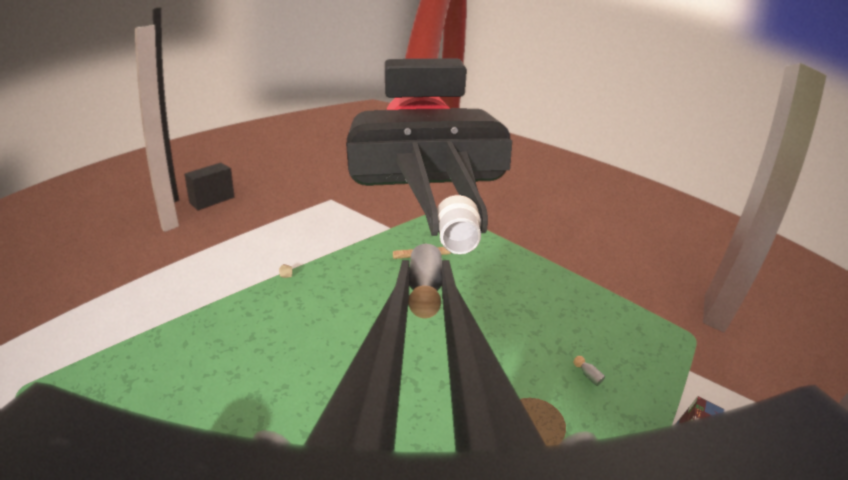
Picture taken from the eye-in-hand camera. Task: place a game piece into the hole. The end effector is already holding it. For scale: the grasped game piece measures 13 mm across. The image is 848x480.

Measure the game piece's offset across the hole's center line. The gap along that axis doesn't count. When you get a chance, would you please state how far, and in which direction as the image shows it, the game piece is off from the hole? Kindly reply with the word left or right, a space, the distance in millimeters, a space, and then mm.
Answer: left 15.5 mm
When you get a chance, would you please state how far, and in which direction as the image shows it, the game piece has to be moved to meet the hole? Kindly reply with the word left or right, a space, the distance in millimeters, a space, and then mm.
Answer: right 15.5 mm
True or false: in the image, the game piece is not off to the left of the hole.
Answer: False
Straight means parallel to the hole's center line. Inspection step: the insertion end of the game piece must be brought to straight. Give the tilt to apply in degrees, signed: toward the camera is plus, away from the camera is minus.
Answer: 2°
